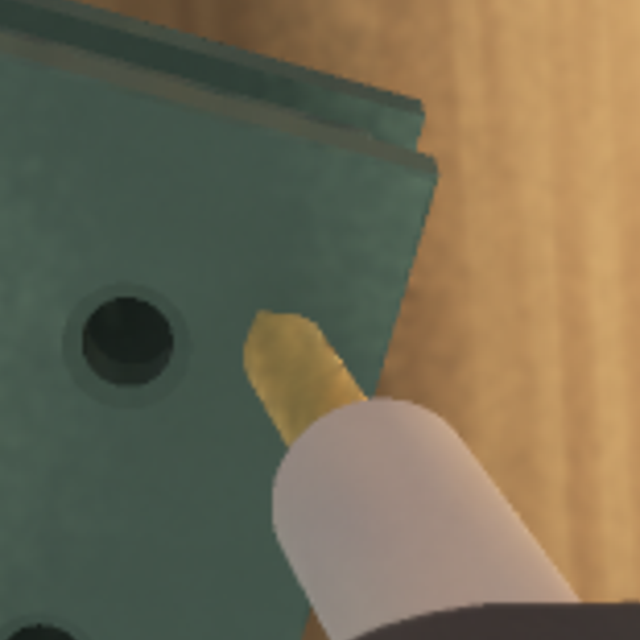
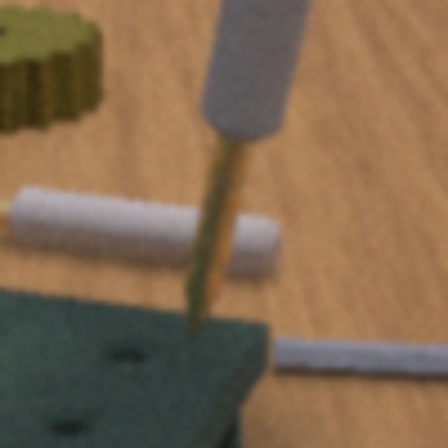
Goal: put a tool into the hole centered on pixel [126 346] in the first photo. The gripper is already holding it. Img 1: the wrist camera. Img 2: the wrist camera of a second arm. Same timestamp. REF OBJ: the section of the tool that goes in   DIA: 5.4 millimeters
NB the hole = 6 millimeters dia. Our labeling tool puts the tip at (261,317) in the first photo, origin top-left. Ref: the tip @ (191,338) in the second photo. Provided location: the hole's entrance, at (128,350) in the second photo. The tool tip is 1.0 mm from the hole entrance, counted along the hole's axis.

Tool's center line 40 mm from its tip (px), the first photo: (400,540)
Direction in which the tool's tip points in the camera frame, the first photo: [-0.20, -0.42, 0.88]
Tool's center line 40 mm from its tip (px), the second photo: (250,71)
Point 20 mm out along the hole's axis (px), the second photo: (126,217)
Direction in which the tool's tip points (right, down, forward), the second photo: [-0.19, 0.79, 0.59]
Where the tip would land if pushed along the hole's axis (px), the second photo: (191,345)
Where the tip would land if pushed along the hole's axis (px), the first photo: (261,314)
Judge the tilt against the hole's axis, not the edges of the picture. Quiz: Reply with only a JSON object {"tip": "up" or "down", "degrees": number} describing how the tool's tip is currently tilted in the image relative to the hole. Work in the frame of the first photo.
{"tip": "up", "degrees": 4}
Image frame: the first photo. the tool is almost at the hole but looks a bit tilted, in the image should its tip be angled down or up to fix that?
its tip should be angled down.
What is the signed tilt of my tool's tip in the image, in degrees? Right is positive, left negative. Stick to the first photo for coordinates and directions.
-11°
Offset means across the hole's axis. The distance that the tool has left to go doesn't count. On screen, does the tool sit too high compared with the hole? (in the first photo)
Yes
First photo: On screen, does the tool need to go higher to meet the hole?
No
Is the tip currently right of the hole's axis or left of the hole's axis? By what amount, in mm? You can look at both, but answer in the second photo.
Right, 9 mm
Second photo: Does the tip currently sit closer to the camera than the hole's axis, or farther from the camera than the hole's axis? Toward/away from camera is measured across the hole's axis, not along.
Farther
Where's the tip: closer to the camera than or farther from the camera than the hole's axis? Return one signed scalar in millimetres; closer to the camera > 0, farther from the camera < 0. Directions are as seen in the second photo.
-2
